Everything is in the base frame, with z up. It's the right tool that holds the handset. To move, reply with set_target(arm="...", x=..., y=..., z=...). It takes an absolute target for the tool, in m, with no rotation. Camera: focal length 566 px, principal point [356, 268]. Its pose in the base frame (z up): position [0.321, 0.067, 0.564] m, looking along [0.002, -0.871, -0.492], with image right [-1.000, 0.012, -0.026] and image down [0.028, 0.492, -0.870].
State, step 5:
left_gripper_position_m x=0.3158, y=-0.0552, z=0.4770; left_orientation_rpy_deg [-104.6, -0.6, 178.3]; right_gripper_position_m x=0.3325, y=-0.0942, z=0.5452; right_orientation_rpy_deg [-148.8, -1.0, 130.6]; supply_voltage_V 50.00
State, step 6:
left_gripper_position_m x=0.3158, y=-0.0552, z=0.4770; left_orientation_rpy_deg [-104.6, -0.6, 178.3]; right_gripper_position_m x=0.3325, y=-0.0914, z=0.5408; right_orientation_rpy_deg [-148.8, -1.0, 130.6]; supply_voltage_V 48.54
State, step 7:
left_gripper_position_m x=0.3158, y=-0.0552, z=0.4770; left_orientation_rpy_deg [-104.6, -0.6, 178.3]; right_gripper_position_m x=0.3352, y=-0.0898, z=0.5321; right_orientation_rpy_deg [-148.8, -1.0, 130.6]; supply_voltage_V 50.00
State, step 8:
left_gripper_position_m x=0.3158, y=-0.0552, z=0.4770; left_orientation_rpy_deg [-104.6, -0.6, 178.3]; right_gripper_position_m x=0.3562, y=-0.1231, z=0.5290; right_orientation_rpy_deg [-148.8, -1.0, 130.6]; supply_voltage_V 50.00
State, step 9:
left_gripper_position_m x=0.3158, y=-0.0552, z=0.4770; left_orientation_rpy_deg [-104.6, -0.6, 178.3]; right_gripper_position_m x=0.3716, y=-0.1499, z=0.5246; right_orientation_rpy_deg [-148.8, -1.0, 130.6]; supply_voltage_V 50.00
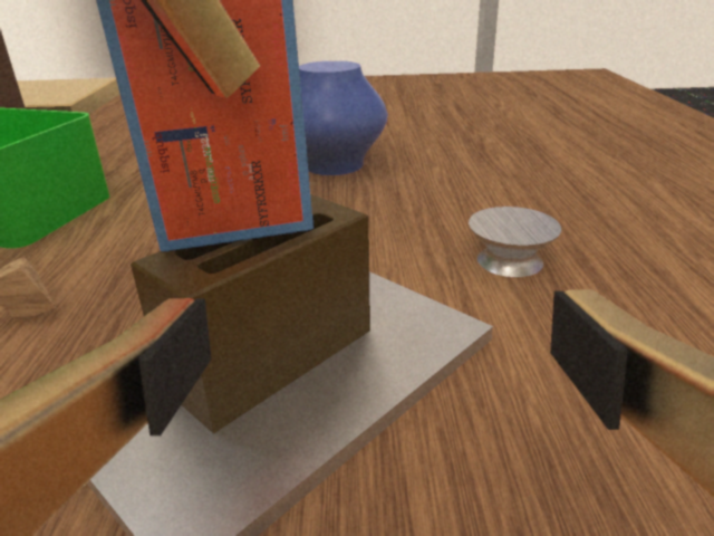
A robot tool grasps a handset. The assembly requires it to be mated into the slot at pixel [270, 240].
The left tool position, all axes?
x=0.3158, y=-0.0552, z=0.4770

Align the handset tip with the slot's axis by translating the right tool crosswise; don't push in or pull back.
set_target(arm="right", x=0.3582, y=-0.1498, z=0.5246)

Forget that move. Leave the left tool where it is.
set_target(arm="left", x=0.3158, y=-0.0552, z=0.4770)
